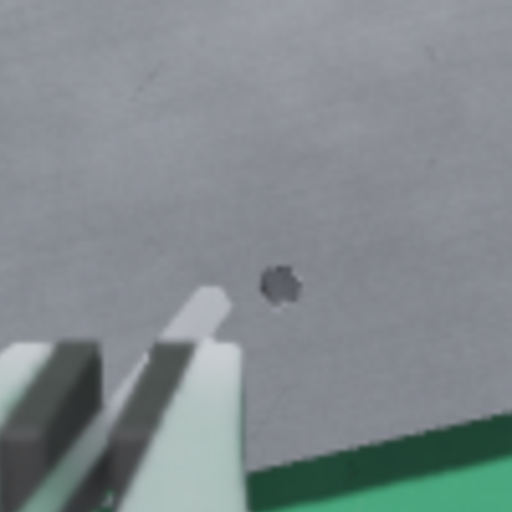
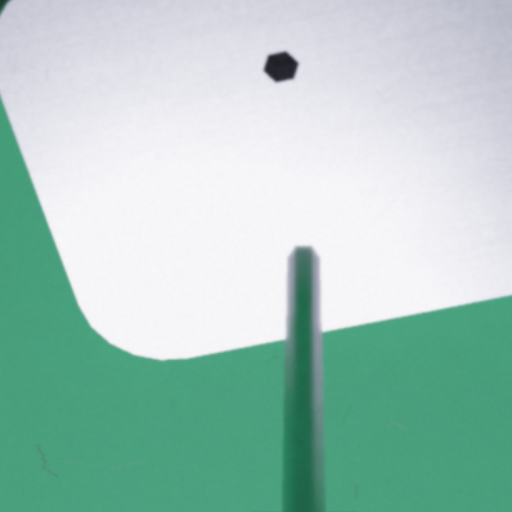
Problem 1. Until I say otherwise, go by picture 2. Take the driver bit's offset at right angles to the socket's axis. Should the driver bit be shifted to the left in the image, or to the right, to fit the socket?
It should be shifted to the left.
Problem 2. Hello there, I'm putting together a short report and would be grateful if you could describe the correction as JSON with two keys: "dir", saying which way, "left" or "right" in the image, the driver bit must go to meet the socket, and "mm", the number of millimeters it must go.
{"dir": "left", "mm": 2}
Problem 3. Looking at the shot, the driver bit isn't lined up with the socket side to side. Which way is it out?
Right
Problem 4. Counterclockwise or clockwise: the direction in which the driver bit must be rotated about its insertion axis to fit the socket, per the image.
counterclockwise
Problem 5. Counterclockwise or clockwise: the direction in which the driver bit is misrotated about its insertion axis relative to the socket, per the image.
clockwise
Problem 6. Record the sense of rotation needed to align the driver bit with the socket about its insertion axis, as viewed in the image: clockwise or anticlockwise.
anticlockwise
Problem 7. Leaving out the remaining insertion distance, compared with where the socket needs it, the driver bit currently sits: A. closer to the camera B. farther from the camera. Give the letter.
B
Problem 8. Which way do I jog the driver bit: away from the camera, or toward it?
toward
